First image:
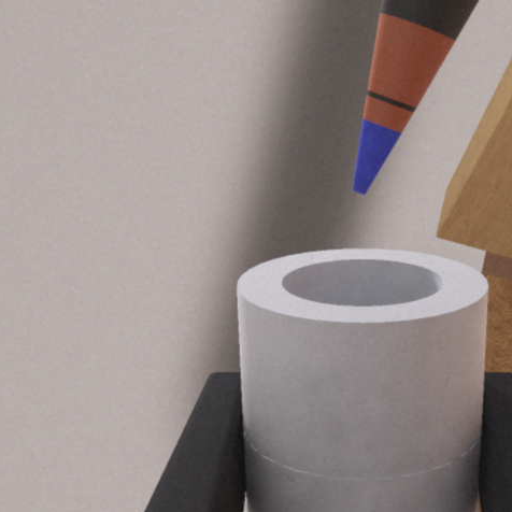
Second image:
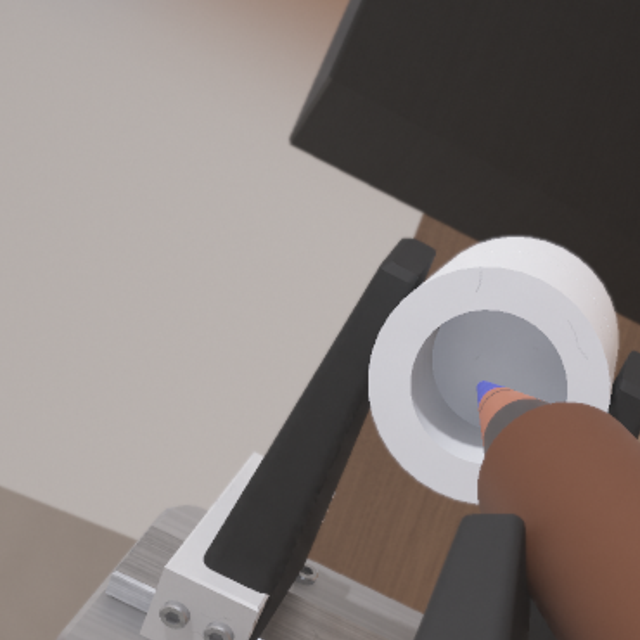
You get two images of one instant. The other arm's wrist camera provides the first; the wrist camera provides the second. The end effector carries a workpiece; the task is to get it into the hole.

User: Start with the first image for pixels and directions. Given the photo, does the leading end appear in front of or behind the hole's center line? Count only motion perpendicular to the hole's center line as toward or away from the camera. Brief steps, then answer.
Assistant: The first image: leading end at (358, 192), hole at (362, 280)
The second image: leading end at (483, 387), hole at (488, 388)
Let g be the gap along the axis, d the offset away from the first image's camera, and s the offset to the right in the first image
s ≈ -0.5 mm
In the first image it looks 12.3 mm out along the axis: 0.96 g + 0.29 d = 12.3
In the second image it looks 0.3 mm out along the axis: 0.23 g - 0.97 d - 0.06 s = 0.3
Solving: g = 12.0 mm, d = 2.6 mm
So: behind
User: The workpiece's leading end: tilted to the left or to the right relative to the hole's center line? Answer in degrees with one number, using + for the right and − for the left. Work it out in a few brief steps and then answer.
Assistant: Leading end at (358, 192)
20 mm back along its center line: (409, 50)
If it were straight, that would be at (358, 41)
The difference has a component of 50.9 px to the right
At about 7.55 px/mm, that's 50.9 / 7.55 = 6.7 mm
Its back end leans asin(6.7 / 20) = 20° that way, so its leading end points to the left
So: -20
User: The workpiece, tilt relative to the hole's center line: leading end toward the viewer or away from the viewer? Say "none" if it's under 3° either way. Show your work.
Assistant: If it were straight, the workpiece would be seen about 79° from end-on
It's seen about 83° from end-on
Its back end leans 83 - 79 = 4° away from the viewer, so its leading end points toward the viewer
So: toward
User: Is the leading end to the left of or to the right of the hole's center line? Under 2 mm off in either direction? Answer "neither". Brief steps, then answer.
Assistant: Leading end at (358, 192), hole at (362, 280)
Gap along the axis ≈ 12.1 mm
Pushed straight in, it lands at (358, 275)
Its miss has a component of 3.7 px to the left
Scale that way ≈ 7.06 px/mm
Offset = 3.7 / 7.06 = 0.5 mm
So: neither
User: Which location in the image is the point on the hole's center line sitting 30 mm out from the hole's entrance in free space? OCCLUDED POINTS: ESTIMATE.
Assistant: (362, 59)
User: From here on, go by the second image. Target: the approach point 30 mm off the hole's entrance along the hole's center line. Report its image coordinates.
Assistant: (461, 436)
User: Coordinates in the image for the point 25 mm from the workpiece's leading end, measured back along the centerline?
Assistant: (529, 445)
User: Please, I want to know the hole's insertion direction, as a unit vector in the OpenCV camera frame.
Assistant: [0.02, -0.24, 0.97]
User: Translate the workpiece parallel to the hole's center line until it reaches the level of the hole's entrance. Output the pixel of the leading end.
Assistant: (493, 370)
